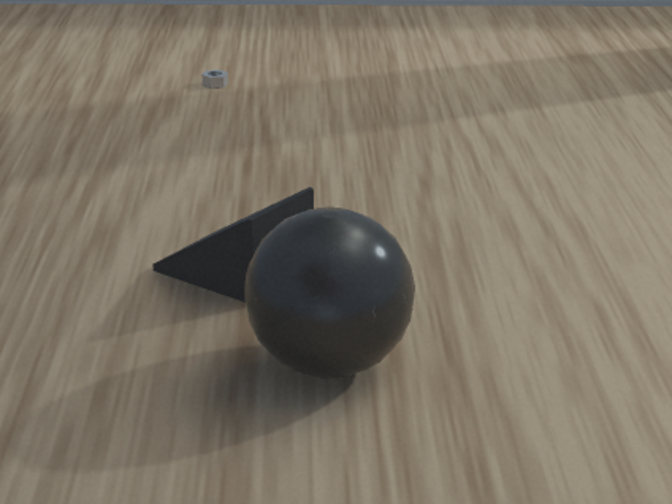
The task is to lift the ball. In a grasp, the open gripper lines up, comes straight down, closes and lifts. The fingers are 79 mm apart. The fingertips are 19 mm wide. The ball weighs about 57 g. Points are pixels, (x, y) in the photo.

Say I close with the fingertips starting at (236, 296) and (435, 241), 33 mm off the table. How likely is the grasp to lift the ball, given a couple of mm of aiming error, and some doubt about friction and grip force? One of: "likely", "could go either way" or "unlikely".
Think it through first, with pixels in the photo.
Way in: clear.
The fingers overlap it by 24 mm from their tips.
Width at the pads: 55 mm
Once gripped, the pads press on it about 10° from head-on.
Weight: about 57 g
Center of mass: (330, 292), 6 mm horizontally from the middle of where it's gripped
The pads can hold that.
Answer: likely
